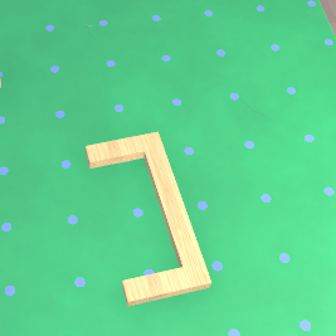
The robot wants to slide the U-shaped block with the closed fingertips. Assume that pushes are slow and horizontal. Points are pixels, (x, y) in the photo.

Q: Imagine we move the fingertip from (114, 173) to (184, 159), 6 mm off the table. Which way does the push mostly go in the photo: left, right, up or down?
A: right

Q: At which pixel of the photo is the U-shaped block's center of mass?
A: (156, 210)

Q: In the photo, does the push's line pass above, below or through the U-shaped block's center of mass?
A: Above it

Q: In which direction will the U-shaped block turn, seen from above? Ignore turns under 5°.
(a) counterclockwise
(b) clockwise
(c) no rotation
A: b
